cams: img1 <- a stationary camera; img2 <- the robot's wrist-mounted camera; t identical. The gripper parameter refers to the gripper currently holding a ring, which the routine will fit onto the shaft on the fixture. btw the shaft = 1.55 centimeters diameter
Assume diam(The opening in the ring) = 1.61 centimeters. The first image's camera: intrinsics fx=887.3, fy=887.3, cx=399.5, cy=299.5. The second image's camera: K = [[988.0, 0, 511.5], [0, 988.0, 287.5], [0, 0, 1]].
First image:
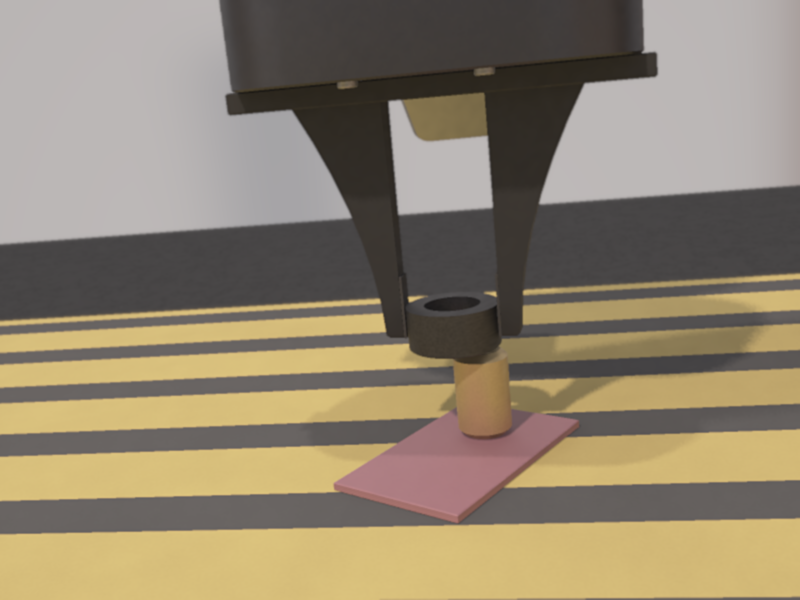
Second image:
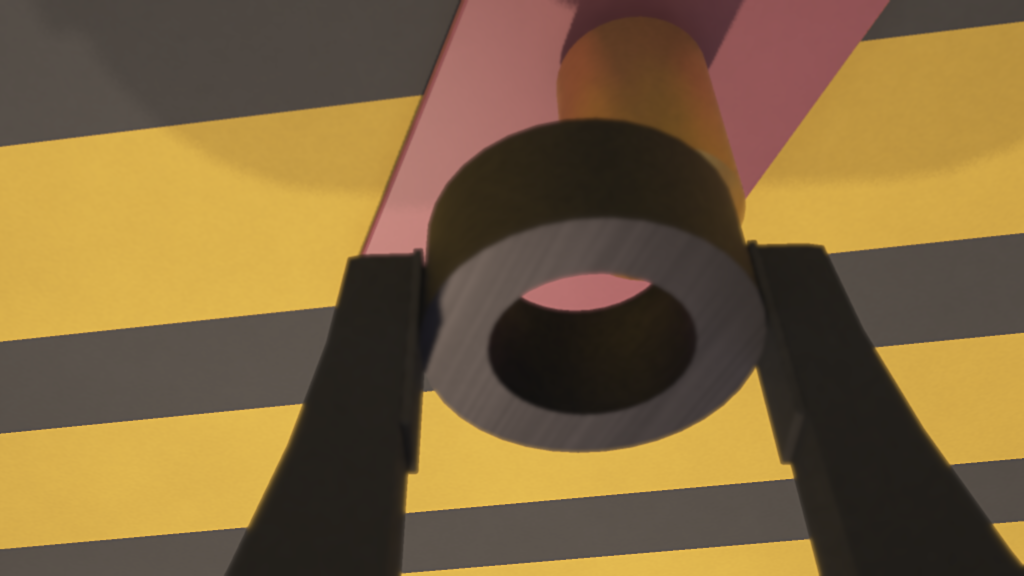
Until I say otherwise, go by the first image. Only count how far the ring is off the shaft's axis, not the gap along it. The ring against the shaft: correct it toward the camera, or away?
toward the camera

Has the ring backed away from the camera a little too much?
Yes

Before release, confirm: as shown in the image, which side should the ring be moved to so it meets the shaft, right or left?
Right

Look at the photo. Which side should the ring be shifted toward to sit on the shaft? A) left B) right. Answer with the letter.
B

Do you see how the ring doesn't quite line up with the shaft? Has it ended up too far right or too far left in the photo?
It's ended up too far left.
